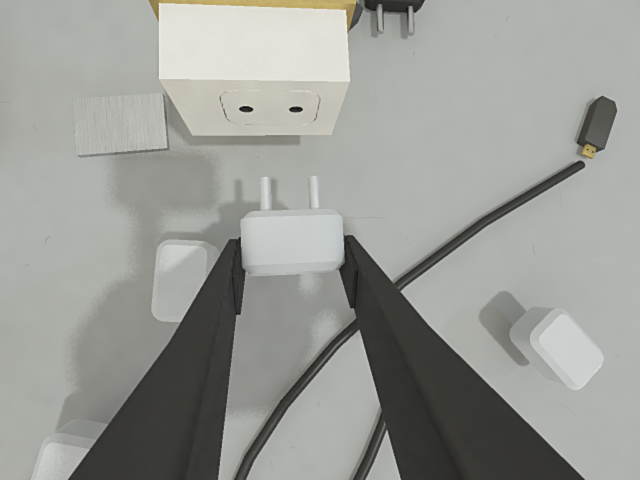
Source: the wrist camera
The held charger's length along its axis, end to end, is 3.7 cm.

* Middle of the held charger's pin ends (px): [289, 177]
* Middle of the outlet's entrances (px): [271, 109]
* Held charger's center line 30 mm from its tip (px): [292, 253]
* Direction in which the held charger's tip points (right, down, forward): [-0.05, -0.99, 0.13]
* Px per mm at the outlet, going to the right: 2.6
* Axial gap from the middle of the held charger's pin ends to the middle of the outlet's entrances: 26 mm
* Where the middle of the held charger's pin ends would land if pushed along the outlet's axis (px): [287, 114]
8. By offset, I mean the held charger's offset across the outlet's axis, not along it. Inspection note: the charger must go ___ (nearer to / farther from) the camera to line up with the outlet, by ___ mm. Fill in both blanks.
Nearer to, 4 mm
